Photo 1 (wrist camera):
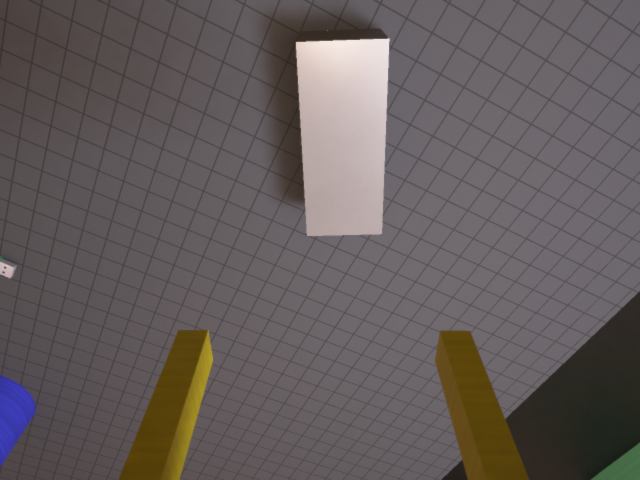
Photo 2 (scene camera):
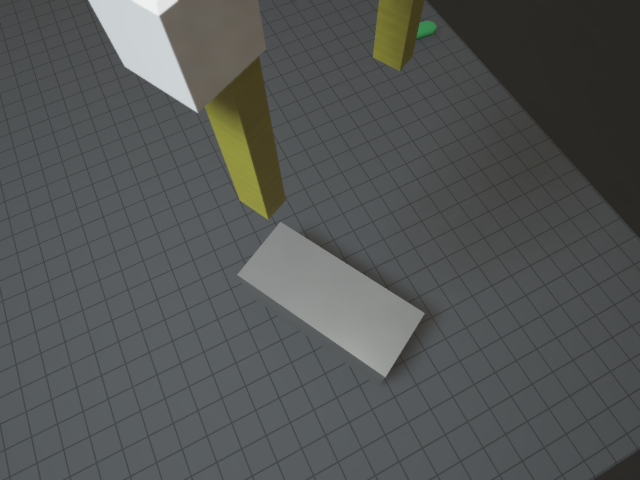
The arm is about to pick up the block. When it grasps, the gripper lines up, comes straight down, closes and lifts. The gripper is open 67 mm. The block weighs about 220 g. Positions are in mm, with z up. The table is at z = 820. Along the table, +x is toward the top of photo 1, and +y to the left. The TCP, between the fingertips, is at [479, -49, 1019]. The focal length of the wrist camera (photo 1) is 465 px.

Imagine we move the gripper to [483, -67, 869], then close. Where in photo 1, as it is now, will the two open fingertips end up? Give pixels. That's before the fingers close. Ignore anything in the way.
[297, 153] and [414, 153]

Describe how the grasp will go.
The fingers miss it, and close on air.
